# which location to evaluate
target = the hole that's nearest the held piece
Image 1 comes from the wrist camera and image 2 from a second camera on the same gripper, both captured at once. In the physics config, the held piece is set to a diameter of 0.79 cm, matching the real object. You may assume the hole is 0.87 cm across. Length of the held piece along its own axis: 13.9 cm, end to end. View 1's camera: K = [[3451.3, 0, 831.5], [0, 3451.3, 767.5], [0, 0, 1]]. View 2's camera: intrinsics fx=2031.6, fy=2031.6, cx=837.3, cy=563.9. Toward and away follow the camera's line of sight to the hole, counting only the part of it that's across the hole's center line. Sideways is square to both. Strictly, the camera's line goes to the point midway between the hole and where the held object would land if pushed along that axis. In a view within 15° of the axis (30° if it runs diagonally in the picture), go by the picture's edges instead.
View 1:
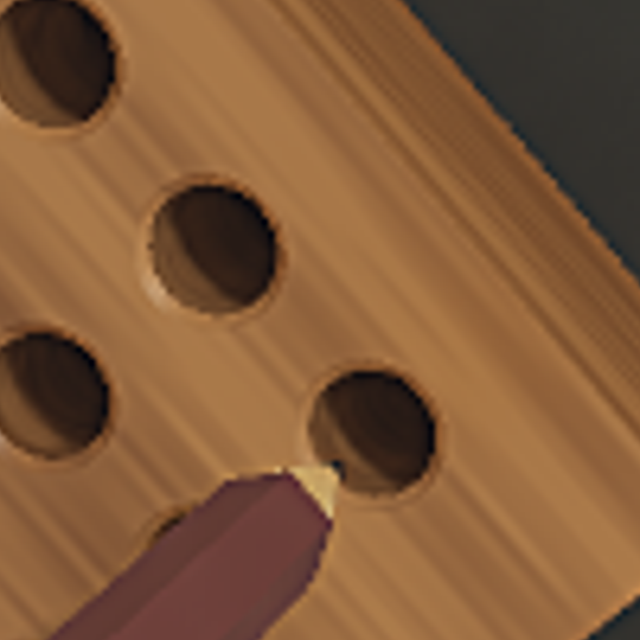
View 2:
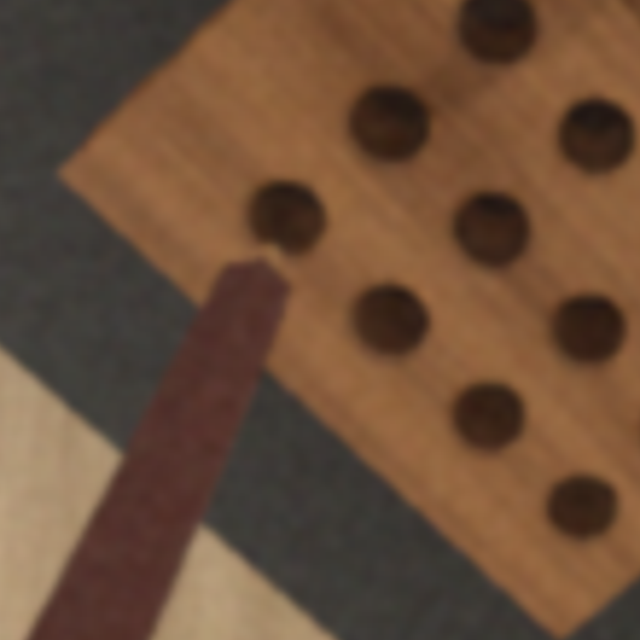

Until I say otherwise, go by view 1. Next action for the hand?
It's lined up and straight, so slide it straight in.
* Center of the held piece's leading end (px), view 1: (337, 465)
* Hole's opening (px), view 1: (368, 437)
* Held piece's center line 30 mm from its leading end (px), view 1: (205, 594)
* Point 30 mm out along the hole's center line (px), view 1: (245, 557)
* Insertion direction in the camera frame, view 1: [0.11, -0.32, 0.94]
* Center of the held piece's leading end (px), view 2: (276, 244)
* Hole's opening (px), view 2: (286, 220)
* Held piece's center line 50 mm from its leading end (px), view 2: (194, 420)
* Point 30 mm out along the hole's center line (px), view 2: (246, 307)
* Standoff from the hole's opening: 9 mm
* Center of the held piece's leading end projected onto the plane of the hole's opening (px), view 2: (286, 221)
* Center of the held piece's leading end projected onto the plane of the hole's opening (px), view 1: (369, 434)
